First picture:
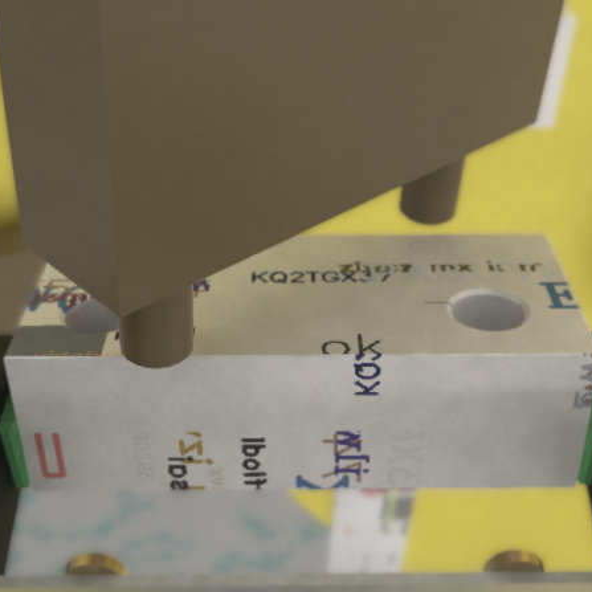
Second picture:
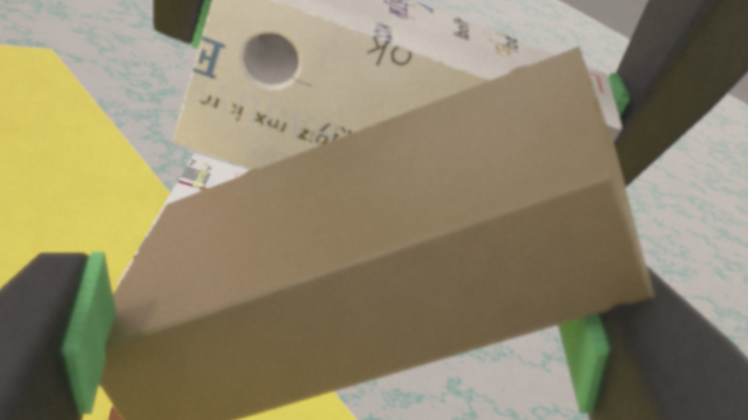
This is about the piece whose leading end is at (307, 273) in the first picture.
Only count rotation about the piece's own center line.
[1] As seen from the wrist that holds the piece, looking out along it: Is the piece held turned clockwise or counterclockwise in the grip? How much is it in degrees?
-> 25° counterclockwise

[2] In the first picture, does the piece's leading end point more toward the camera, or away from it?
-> away
